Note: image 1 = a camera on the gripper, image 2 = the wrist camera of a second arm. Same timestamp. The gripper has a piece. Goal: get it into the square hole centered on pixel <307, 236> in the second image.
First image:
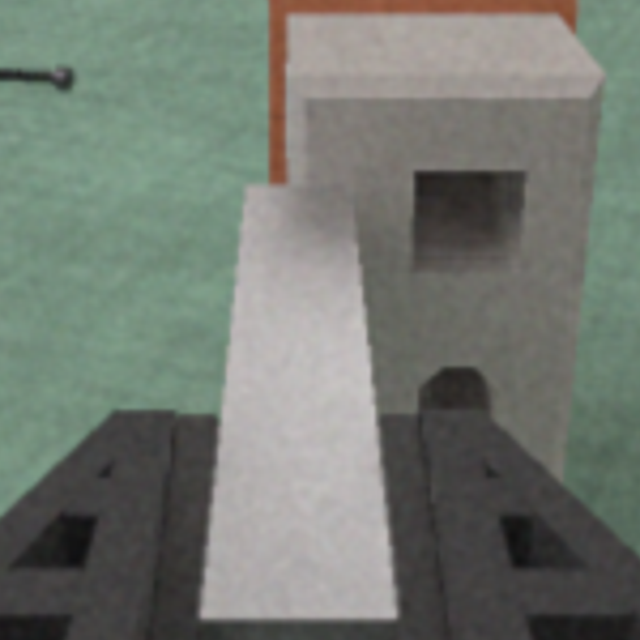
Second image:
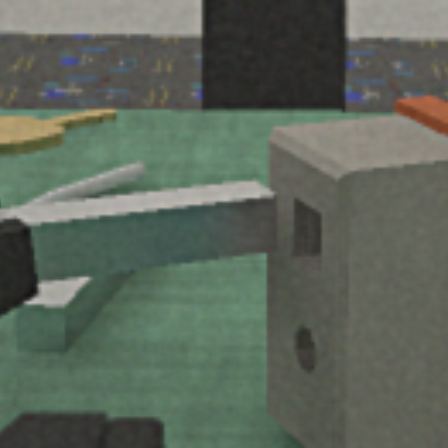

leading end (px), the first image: (298, 233)
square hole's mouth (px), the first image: (467, 222)
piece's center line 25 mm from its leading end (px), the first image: (298, 367)
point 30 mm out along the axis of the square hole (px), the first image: (520, 388)
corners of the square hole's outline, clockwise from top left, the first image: (414, 170), (526, 170), (518, 272), (410, 272)
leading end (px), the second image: (265, 215)
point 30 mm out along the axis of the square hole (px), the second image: (118, 260)
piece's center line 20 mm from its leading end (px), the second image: (146, 230)
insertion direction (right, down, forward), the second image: [0.88, -0.13, 0.45]
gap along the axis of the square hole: 0 mm
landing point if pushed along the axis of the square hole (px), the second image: (266, 215)
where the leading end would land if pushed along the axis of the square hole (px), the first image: (298, 233)

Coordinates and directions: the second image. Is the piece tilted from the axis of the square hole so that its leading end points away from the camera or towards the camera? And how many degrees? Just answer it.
0.0 deg

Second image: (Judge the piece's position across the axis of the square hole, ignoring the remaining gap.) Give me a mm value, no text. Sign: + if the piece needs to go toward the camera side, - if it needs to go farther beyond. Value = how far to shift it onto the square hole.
15

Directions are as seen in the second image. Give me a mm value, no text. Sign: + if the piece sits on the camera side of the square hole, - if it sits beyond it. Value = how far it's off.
-15

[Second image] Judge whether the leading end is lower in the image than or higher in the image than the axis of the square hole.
higher

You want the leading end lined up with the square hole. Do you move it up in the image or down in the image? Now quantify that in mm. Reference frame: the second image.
4 mm down

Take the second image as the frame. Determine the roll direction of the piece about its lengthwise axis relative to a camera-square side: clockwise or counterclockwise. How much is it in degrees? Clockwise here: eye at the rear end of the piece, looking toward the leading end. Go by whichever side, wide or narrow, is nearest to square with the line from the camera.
Unclear from this view: probably between 40.0 deg clockwise and 12.0 deg clockwise. I'd look again from closer, or from another side.

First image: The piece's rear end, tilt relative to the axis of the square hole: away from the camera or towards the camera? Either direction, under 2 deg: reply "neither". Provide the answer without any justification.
neither
